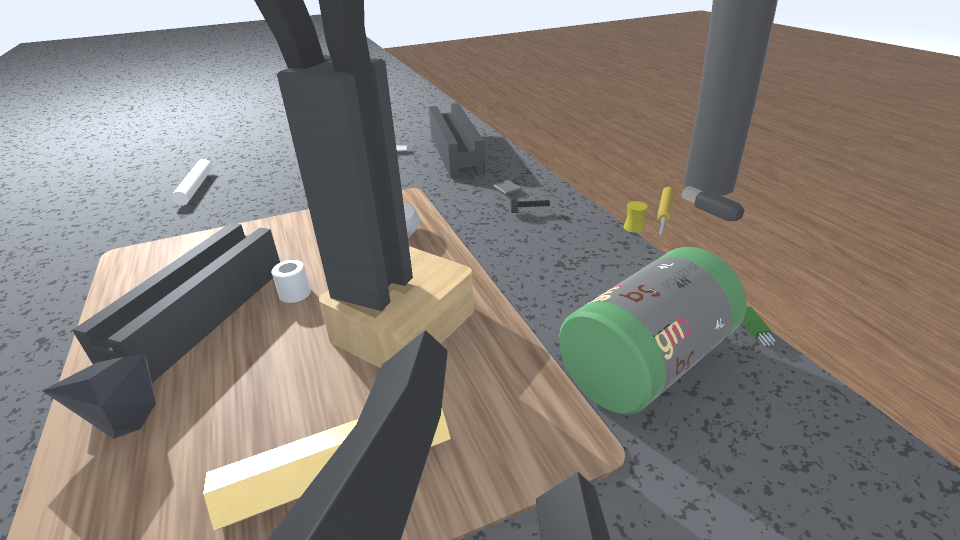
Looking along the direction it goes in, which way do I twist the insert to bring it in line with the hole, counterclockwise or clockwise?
Twist it 10° clockwise.
